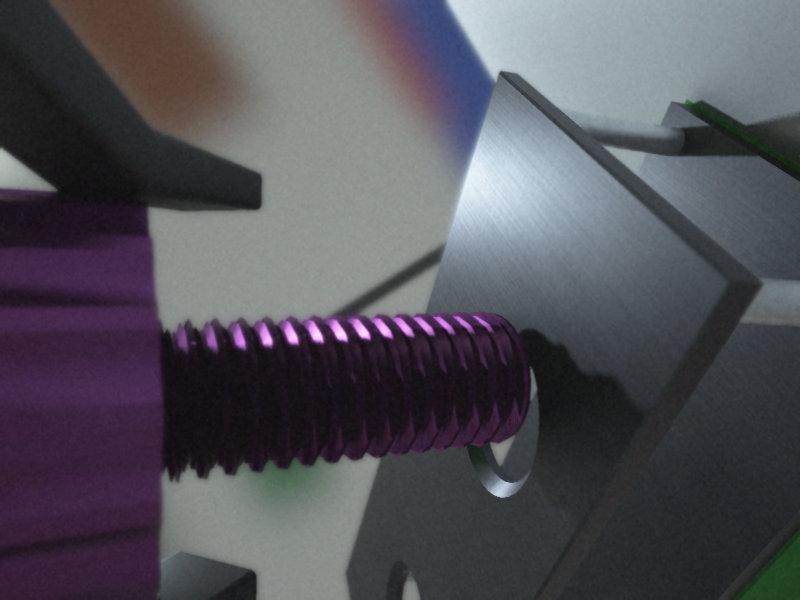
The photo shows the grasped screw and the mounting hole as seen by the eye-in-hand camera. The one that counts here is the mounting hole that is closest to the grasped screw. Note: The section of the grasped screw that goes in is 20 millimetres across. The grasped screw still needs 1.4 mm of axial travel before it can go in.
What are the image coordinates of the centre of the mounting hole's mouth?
(496, 411)

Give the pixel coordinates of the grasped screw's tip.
(494, 376)

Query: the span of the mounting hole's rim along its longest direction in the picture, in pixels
141

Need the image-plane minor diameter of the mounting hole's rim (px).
63

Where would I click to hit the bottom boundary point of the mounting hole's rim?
(497, 482)

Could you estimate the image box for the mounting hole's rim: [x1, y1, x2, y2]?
[467, 342, 531, 483]

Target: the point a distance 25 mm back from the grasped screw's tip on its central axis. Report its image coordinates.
(338, 388)

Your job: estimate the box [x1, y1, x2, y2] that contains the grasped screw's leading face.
[463, 316, 531, 437]

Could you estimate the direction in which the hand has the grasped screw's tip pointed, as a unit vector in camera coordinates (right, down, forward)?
[0.90, -0.01, 0.43]

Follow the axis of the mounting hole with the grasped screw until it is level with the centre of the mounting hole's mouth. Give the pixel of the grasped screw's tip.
(503, 376)

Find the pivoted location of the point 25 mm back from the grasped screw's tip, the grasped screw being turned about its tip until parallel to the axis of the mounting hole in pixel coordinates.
(332, 374)

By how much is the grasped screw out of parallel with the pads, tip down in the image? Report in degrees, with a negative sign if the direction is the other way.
-1

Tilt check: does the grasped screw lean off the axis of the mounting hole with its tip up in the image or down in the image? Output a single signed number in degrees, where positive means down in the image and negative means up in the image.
-4

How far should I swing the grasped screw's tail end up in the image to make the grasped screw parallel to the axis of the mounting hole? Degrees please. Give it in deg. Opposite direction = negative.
4

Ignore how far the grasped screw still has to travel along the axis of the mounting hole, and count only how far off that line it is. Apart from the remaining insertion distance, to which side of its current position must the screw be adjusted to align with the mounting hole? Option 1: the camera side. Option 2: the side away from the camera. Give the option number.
2

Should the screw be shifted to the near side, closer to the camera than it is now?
No

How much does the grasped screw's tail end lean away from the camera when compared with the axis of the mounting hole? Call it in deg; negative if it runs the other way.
-7

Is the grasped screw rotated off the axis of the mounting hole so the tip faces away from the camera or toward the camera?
away
